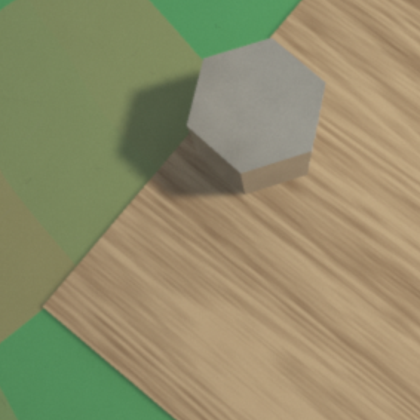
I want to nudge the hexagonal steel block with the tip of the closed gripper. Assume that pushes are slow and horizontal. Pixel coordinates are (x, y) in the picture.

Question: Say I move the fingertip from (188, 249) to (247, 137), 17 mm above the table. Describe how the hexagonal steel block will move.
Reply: It slides along with almost no turn.
